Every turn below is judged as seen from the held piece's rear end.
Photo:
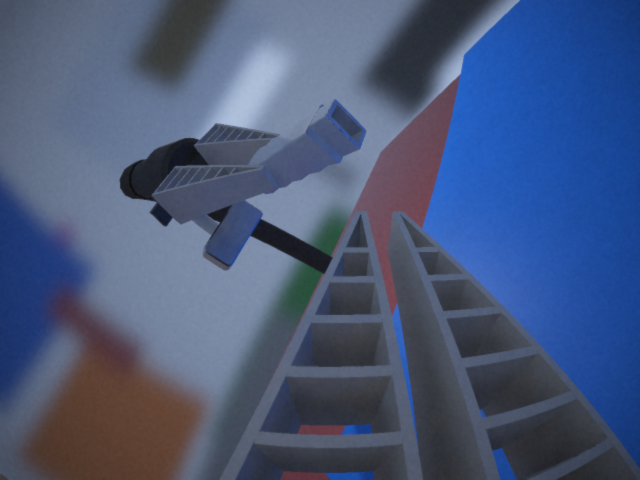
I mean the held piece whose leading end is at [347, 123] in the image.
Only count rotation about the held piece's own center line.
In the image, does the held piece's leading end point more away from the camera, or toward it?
toward
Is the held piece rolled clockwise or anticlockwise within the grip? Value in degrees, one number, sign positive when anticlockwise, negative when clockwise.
-6
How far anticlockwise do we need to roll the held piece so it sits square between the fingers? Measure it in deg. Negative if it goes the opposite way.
6
